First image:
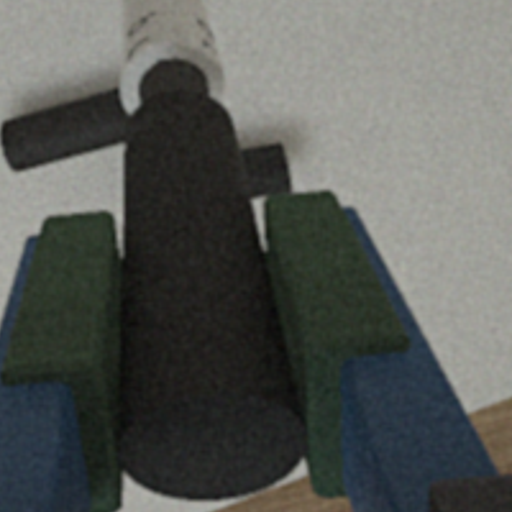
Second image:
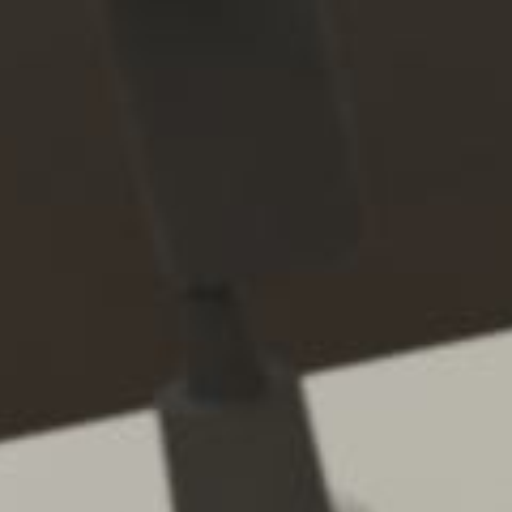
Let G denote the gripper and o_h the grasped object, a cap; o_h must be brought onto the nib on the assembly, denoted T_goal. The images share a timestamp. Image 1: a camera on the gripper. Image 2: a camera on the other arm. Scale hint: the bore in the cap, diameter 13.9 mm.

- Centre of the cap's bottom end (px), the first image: (179, 134)
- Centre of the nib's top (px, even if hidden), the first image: (182, 154)
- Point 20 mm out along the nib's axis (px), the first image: (195, 253)
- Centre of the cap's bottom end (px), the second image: (270, 251)
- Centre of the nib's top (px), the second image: (208, 290)
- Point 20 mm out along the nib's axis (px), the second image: (153, 18)
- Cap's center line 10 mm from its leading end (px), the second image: (236, 116)
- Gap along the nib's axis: 0.25 cm
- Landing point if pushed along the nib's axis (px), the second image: (276, 284)
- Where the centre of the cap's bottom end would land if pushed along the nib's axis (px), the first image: (178, 125)
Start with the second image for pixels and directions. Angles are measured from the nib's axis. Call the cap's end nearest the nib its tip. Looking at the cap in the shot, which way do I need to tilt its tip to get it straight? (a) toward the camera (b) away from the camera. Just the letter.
b
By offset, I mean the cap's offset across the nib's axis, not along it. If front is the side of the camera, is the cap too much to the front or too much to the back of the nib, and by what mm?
Too much to the front, 1.3 mm.
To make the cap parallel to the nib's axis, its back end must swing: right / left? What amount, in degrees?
3 degrees right
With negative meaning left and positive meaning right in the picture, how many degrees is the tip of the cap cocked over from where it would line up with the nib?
3°
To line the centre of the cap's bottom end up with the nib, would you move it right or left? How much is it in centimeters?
0.51 cm left
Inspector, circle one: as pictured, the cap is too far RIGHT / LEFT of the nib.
Right
